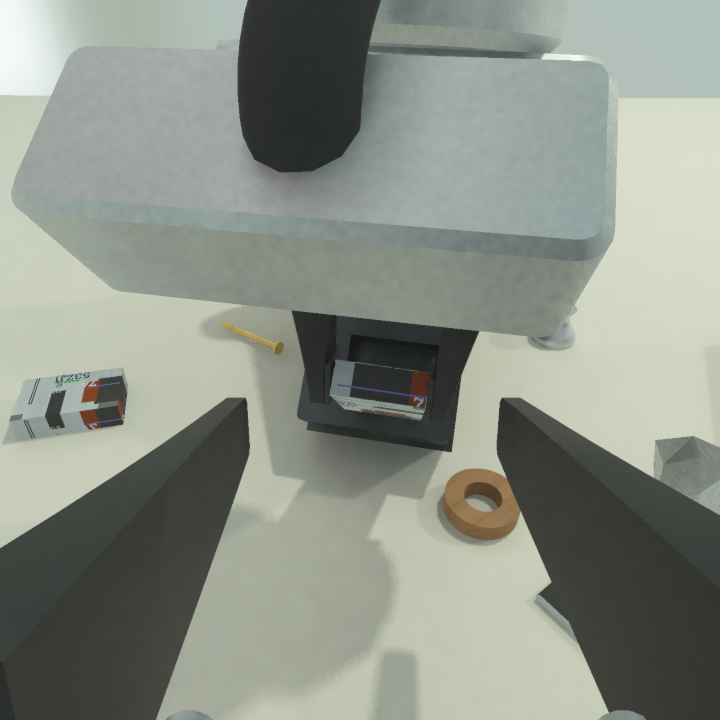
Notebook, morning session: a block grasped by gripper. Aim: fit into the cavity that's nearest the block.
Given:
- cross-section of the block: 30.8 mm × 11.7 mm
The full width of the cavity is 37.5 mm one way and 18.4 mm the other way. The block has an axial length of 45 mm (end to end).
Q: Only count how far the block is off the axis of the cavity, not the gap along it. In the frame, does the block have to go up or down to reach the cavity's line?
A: It has to go up in the frame.

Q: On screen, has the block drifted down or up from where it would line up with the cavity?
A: Down

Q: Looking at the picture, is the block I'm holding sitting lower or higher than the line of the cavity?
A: lower

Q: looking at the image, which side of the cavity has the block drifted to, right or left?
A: left

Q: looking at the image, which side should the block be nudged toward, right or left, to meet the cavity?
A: right

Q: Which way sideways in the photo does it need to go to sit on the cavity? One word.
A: right

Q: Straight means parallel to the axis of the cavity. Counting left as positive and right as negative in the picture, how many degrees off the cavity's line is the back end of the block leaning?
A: -3°

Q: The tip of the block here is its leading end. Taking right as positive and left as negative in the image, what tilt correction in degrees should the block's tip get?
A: 3°

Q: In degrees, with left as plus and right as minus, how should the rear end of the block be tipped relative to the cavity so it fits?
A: +3°
